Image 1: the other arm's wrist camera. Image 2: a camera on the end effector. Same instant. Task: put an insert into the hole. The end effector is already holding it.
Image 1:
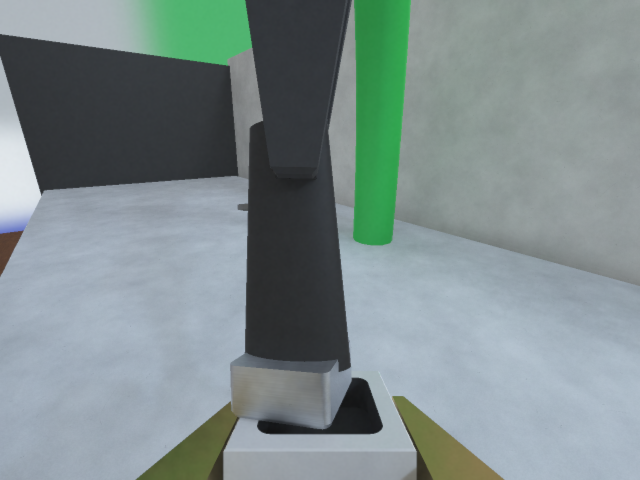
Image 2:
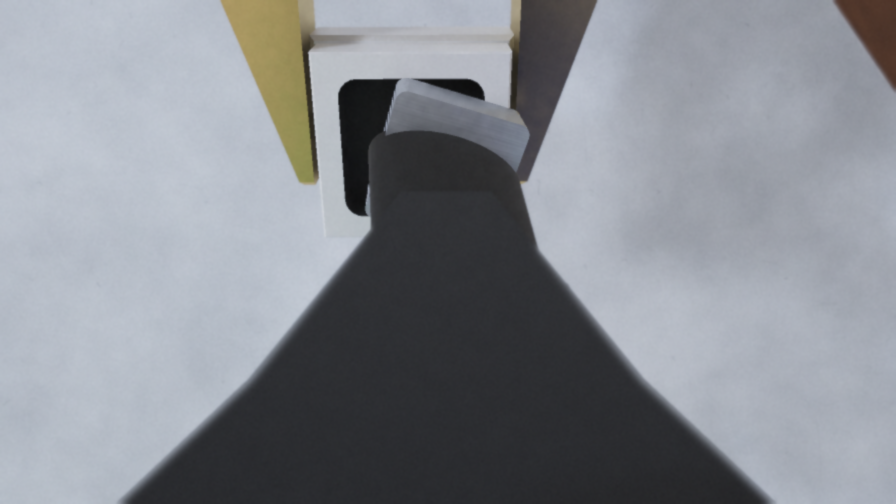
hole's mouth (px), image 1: [320, 400]
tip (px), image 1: [297, 397]
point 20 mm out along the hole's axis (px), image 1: [320, 324]
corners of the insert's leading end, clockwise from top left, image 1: [231, 416], [275, 375], [350, 382], [328, 430]
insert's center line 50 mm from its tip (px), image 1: [290, 208]
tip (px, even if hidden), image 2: [442, 152]
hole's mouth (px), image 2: [412, 150]
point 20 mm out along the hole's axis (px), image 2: [409, 184]
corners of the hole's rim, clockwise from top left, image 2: [336, 78], [485, 78], [482, 215], [345, 216]
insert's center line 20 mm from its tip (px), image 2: [448, 188]
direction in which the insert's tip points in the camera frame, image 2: [-0.05, -0.45, 0.89]
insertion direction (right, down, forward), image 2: [-0.02, -0.44, 0.90]
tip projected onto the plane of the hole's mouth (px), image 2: [442, 151]
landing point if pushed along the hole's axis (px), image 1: [297, 400]
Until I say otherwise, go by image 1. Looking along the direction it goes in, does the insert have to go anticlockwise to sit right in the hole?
Yes
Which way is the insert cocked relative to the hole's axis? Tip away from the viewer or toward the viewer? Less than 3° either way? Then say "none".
none
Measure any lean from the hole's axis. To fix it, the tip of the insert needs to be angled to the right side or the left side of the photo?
It needs to be angled to the left side.
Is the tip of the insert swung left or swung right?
It's swung right.
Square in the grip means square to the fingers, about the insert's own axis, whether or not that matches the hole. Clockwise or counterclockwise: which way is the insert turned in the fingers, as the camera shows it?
clockwise
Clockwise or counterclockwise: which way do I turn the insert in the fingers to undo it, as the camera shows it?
counterclockwise
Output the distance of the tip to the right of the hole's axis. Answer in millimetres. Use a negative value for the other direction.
-6
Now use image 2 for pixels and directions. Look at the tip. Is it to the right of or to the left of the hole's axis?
right
